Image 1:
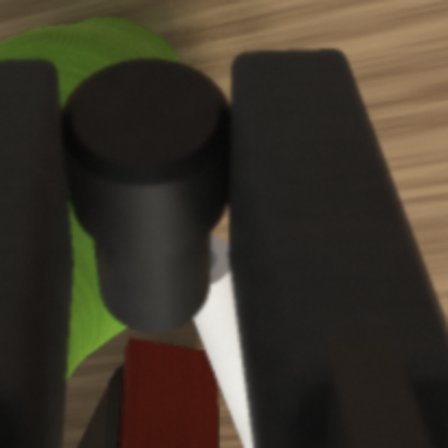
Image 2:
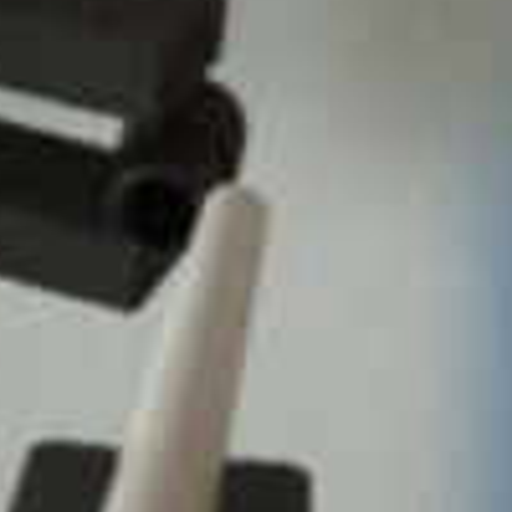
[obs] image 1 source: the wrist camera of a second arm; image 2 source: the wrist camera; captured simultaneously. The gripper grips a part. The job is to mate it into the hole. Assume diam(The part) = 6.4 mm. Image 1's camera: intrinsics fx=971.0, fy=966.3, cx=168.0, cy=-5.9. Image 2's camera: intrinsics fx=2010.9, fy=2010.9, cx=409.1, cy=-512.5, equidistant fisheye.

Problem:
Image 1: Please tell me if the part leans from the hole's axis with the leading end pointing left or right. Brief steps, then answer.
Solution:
Leading end at (203, 259)
20 mm back along its center line: (235, 352)
If it were straight, that would be at (203, 358)
The difference has a component of 32.9 px right
At about 8.43 px/mm, that's 32.9 / 8.43 = 3.9 mm
Its back end leans asin(3.9 / 20) = 11° that way, so its leading end points left
=> left

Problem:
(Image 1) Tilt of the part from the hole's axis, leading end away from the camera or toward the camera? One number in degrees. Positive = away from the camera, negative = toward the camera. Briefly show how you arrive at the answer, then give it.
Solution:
Leading end at (203, 259)
20 mm back along its center line: (235, 352)
If it were straight, that would be at (203, 358)
The difference has a component of 3.5 px away from the camera
At about 7.82 px/mm, that's 3.5 / 7.82 = 0.4 mm
Its back end leans asin(0.4 / 20) = 1° that way, so its leading end points toward the camera
=> -1

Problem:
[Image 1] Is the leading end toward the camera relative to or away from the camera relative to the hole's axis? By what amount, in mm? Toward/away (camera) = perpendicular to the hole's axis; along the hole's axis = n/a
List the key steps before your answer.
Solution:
Image 1: leading end at (203, 259), hole at (154, 284)
Image 2: leading end at (236, 216), hole at (159, 214)
Let g be the gap along the axis, d the offset away from image 1's camera, and s the offset to the right in image 1
s ≈ 4.8 mm
In image 1 it looks -2.2 mm out along the axis: 0.55 g - 0.84 d + 0.04 s = -2.2
In image 2 it looks 7.0 mm across the axis (right is positive): 0.98 d - 0.21 s = 7.0
Solving: g = 8.1 mm, d = 8.2 mm
=> away, 8.2 mm

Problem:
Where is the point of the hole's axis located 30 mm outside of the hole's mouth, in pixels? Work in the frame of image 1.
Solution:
(163, 434)

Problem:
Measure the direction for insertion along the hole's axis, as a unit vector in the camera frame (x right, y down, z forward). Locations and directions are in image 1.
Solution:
[-0.02, -0.76, -0.65]

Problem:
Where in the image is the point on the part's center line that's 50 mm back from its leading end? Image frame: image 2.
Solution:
(194, 381)

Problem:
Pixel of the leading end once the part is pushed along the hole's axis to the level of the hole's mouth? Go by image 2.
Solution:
(244, 181)

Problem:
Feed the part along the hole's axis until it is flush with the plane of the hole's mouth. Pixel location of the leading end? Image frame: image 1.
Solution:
(203, 211)
